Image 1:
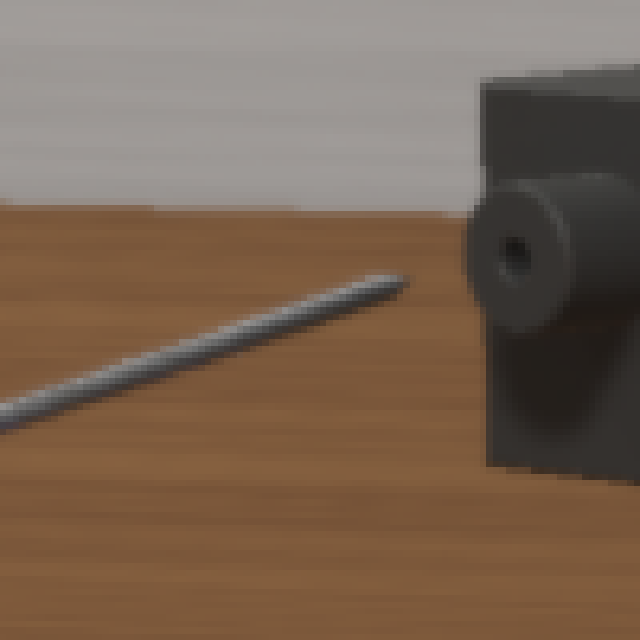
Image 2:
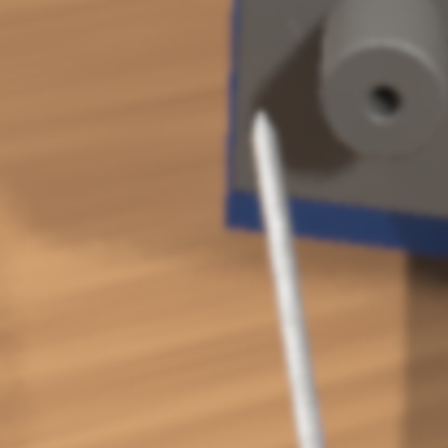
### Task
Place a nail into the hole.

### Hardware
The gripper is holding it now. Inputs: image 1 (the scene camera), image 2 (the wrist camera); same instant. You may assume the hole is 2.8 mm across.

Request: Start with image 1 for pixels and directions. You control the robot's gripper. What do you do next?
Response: Tilt the nail's tail end 7.8 deg up in the image and 8.9 deg away from the camera, pivoting on its tip. Move the nail 0.0006 m up in the image and 0.0104 m towards the camera. Then push it straight in.
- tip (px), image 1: (409, 280)
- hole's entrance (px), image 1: (513, 259)
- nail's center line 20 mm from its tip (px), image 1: (239, 338)
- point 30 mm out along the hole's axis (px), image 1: (194, 294)
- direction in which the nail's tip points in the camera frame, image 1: [0.66, -0.11, 0.74]
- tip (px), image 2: (260, 112)
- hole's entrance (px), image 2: (383, 103)
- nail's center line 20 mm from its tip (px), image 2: (287, 289)
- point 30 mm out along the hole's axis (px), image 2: (373, 337)
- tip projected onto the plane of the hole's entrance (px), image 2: (260, 111)
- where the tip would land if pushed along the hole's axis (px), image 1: (411, 279)

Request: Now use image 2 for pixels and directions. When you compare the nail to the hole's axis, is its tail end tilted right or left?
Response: right
